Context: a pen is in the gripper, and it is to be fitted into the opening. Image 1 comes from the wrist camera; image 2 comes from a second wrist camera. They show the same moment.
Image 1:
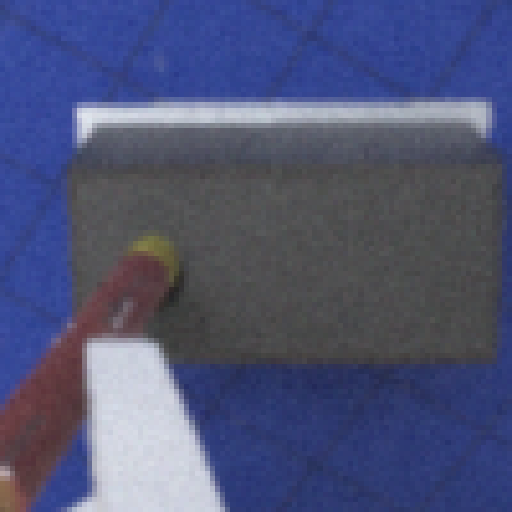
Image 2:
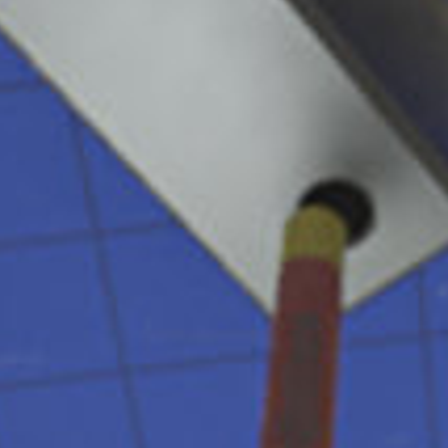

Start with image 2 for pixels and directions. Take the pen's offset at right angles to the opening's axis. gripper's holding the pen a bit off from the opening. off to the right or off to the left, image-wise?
to the left
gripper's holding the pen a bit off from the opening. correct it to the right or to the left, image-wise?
to the right
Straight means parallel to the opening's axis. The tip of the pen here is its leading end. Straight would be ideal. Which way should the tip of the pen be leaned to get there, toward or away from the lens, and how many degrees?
Away from the lens, 4.7°
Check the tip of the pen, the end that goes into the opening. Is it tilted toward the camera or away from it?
Toward the camera
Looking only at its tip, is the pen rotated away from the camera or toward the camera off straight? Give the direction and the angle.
Toward the camera, 4.7°
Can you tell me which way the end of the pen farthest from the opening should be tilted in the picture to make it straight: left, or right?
Left
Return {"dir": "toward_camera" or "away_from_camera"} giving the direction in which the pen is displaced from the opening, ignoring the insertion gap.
{"dir": "away_from_camera"}
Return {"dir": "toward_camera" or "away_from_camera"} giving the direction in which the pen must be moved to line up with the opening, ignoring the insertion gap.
{"dir": "toward_camera"}
